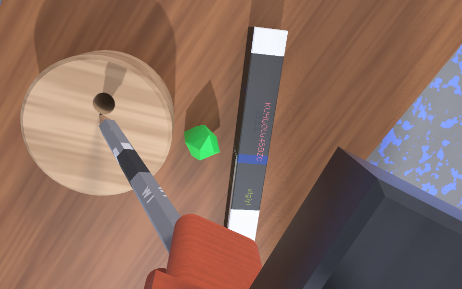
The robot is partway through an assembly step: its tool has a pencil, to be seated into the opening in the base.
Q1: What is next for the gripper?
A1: Tilt the pencil's back end 23° left and 7° up in the image, pivoting on its leading end. Shift the pencil 2.1 mm right and 5.0 mm up in the image. Then slide it straight in.
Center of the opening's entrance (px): x=103, y=103
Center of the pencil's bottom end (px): x=100, y=114
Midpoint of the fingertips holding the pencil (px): x=201, y=262
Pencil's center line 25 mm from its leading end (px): x=112, y=133
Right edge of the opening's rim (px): x=114, y=103
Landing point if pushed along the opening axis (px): x=100, y=113
